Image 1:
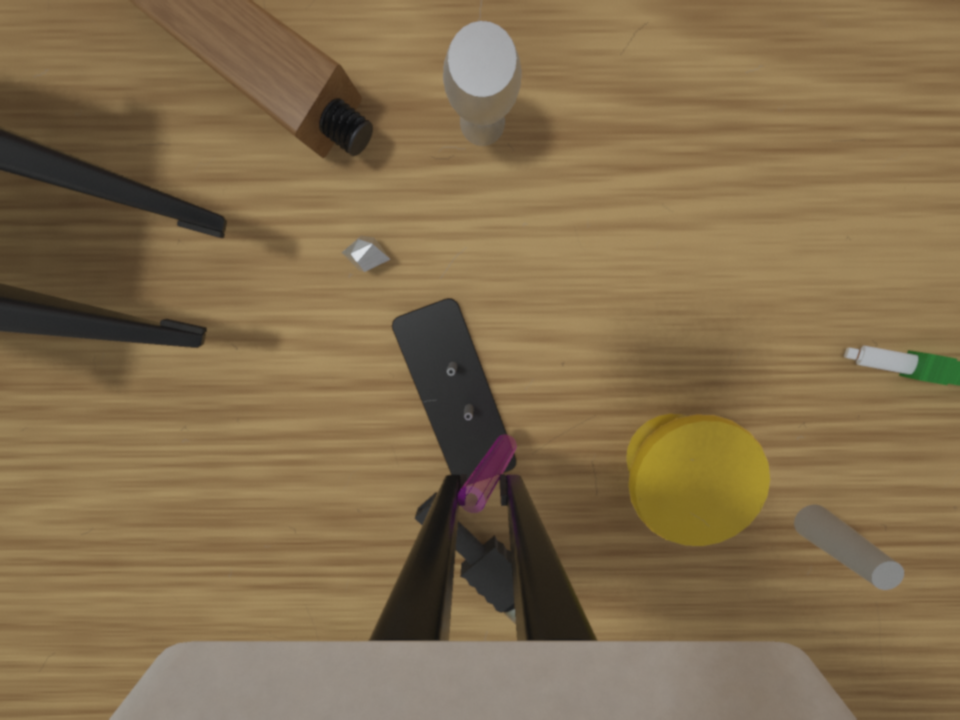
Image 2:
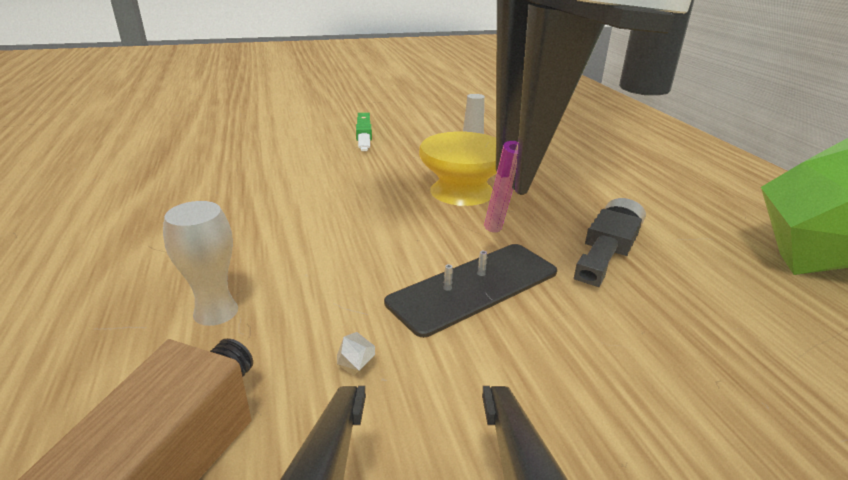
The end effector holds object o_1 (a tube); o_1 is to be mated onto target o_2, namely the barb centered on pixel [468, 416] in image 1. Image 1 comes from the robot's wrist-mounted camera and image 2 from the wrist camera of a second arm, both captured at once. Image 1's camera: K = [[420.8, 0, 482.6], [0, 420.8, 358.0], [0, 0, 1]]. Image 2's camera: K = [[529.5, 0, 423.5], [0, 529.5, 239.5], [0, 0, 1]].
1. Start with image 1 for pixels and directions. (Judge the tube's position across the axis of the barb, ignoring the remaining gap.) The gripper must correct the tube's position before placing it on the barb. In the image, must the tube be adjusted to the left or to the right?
To the left
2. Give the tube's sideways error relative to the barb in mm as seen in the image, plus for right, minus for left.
+16.9 mm
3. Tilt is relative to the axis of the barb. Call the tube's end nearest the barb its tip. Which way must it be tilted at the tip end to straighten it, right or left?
left
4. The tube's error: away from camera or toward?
Away from the camera.
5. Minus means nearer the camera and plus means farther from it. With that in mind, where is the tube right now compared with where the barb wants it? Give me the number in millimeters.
+12.4 mm
